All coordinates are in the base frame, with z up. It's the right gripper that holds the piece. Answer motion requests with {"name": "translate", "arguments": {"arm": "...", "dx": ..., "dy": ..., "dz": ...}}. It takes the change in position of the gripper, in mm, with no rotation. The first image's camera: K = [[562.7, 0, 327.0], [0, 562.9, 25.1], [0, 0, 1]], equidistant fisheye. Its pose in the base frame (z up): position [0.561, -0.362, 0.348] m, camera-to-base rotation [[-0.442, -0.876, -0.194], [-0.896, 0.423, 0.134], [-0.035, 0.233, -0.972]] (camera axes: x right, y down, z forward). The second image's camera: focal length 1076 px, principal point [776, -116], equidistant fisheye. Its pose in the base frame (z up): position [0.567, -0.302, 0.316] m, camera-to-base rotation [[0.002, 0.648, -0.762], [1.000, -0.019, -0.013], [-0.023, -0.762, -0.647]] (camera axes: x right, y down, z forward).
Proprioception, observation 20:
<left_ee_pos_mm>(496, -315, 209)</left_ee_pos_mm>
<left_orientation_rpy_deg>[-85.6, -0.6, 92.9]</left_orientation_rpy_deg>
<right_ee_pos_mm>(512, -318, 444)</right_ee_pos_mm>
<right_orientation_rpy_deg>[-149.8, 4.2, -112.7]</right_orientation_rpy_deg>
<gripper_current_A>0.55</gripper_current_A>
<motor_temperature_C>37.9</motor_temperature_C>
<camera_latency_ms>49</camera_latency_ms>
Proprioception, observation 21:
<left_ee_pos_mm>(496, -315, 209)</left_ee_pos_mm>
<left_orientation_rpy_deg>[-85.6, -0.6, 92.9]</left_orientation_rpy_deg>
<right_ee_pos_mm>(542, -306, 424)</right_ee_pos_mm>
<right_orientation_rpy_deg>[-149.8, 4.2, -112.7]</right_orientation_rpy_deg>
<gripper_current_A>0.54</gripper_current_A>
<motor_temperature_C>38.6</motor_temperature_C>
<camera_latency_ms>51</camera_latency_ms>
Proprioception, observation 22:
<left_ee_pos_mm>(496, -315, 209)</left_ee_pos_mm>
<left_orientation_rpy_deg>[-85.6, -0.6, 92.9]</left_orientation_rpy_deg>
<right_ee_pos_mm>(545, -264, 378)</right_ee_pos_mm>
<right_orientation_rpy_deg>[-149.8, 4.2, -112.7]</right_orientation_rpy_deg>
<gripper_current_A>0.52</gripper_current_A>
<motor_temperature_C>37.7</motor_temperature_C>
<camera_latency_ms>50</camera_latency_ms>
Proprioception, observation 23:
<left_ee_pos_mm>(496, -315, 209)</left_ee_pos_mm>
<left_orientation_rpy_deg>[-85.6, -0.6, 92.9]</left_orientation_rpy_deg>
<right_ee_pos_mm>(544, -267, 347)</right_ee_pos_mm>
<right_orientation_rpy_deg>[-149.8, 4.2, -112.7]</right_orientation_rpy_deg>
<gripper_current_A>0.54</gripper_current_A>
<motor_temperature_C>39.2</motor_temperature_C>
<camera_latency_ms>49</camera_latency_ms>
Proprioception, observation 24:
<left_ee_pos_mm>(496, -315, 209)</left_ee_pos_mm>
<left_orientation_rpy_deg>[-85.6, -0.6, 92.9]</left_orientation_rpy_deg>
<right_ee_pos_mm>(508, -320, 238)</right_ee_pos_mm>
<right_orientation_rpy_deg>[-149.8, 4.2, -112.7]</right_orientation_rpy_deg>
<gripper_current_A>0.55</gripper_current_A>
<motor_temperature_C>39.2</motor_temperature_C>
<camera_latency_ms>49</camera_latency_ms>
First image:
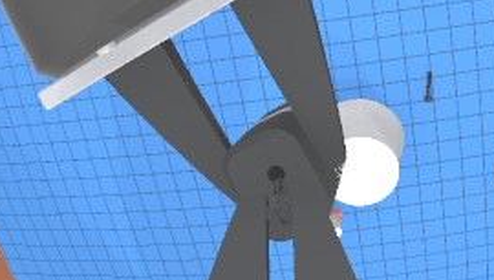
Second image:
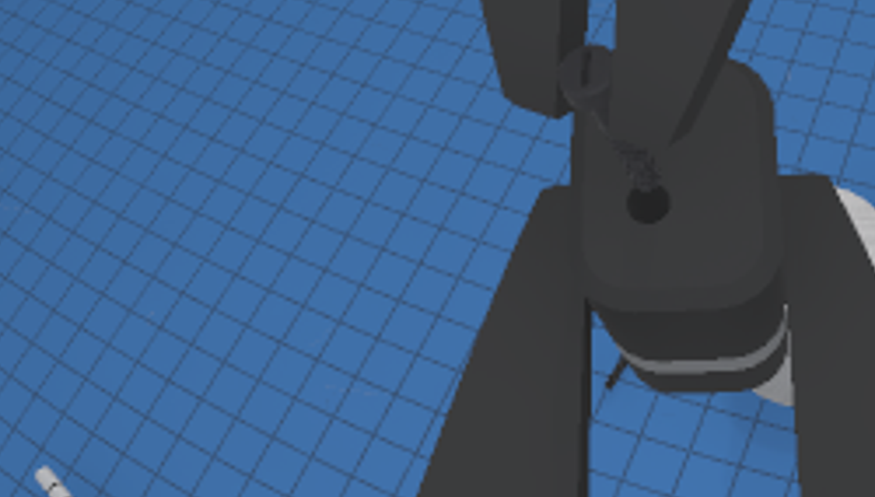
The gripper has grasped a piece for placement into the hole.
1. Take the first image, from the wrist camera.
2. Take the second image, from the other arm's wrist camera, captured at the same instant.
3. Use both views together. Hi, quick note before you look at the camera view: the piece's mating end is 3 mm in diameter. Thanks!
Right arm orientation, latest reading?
[-149.8, 4.2, -112.7]
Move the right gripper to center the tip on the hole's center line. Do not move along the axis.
{"name": "translate", "arguments": {"arm": "right", "dx": 2, "dy": 0, "dz": 0}}
